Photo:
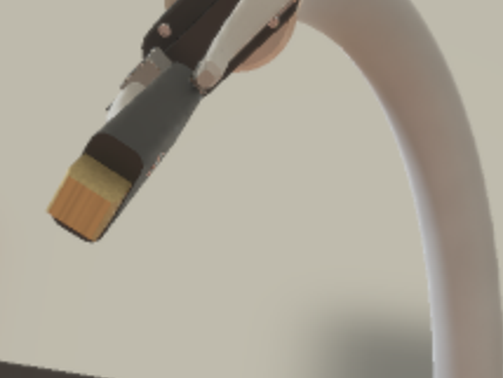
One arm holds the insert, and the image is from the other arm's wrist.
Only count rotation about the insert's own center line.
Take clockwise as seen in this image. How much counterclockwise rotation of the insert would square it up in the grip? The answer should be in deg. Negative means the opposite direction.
-14.3
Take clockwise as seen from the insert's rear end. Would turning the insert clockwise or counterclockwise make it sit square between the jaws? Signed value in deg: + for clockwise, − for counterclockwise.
-14.3
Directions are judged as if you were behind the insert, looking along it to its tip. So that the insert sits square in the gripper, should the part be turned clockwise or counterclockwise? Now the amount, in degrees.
14.3° counterclockwise
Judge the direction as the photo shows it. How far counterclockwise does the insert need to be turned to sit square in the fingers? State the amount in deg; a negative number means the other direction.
-14.3
